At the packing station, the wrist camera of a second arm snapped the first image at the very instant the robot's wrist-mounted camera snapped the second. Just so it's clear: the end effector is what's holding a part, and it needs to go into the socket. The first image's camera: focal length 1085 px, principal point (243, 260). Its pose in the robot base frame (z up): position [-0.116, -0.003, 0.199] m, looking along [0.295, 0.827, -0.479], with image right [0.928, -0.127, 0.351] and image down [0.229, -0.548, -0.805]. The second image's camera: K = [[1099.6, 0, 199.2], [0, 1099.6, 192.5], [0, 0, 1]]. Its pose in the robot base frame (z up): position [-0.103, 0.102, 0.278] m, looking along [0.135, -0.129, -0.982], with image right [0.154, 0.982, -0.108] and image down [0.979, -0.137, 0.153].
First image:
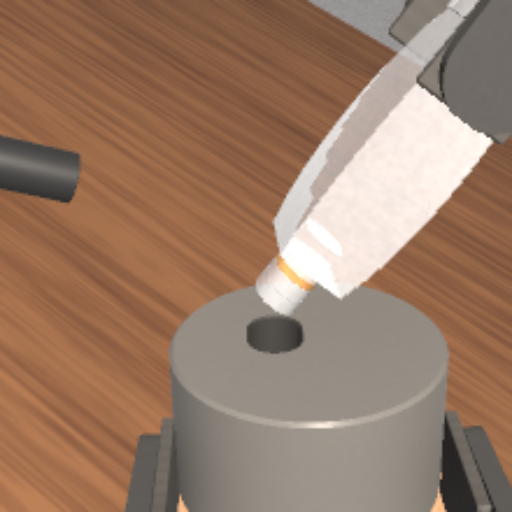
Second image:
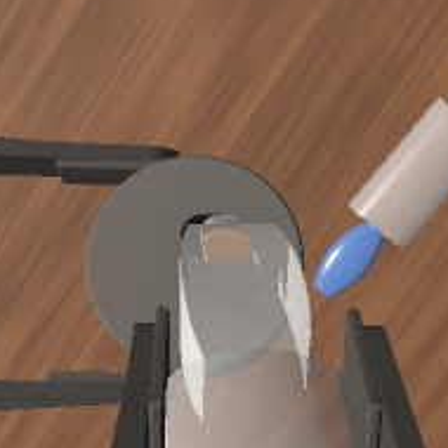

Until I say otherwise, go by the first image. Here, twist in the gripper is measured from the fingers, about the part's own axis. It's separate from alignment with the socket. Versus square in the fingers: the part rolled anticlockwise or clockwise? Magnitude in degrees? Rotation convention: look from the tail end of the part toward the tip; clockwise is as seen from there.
clockwise, 1 degree

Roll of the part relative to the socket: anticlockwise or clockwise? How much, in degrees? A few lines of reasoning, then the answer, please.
Across its tip, its midline runs from (255, 286) to (289, 310)
Matched to the socket, that would run from (255, 286) to (289, 310)
So it's rolled about 0°
Answer: 0 degrees

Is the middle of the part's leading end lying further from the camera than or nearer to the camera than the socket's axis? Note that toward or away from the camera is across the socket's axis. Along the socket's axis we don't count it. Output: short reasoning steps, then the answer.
Tip at (272, 298), socket at (274, 333)
Gap along the axis ≈ 3.0 mm
Pushed straight in, it lands at (272, 323)
Its miss has a component of 9.9 px further from the camera
Scale that way ≈ 4.9 px/mm
Offset = 9.9 / 4.9 = 2.0 mm
Answer: further

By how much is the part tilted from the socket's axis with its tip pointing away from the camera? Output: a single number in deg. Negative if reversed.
-9

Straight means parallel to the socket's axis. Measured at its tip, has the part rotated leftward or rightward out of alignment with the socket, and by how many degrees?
Leftward, 39°

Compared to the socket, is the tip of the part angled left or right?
Left.
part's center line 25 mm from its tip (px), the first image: (431, 108)
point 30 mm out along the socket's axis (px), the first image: (271, 48)
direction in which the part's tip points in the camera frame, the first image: [-0.61, 0.75, 0.26]
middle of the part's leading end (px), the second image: (225, 230)
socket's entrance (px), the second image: (210, 235)
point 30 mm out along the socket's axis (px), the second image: (201, 180)
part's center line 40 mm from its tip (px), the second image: (262, 432)
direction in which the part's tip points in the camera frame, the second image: [-0.06, -0.44, 0.90]
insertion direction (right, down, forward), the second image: [0.04, 0.23, 0.97]
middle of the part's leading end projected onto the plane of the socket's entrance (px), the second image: (226, 234)
